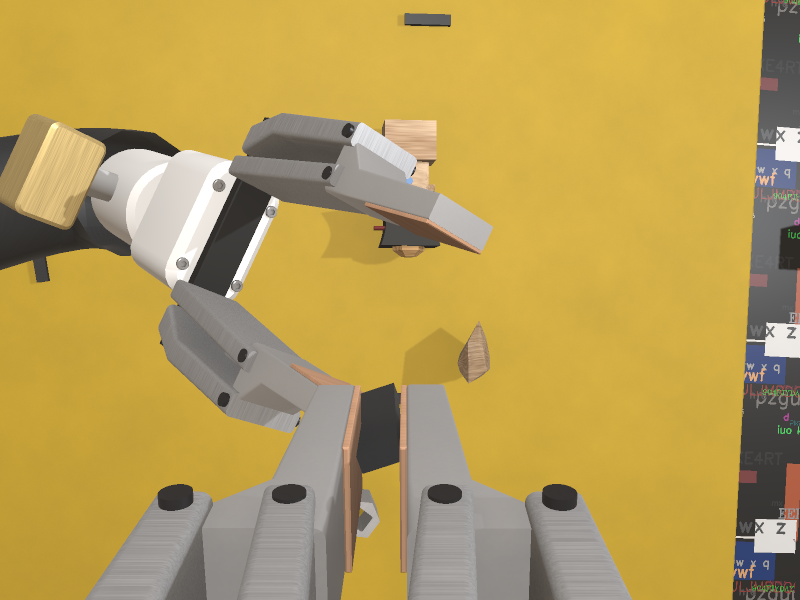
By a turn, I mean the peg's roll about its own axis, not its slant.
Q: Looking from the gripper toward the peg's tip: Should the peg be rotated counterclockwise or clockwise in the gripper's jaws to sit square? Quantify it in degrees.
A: Clockwise, 18 degrees

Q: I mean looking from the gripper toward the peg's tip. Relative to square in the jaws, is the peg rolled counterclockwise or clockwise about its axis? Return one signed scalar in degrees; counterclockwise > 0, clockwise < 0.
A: 18

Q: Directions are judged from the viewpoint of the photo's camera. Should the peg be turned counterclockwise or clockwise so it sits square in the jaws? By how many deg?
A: Clockwise, 18 degrees

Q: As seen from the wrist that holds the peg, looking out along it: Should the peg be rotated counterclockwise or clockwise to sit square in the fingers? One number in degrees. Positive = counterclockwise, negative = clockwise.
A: -18
